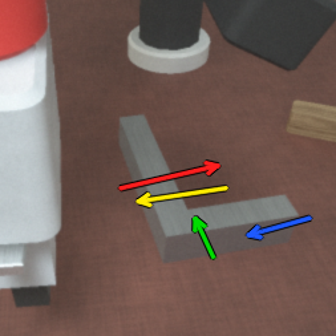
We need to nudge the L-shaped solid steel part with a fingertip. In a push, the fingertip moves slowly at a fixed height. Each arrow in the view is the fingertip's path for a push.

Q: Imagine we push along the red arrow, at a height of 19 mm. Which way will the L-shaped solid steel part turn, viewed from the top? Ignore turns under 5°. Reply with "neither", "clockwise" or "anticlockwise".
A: clockwise
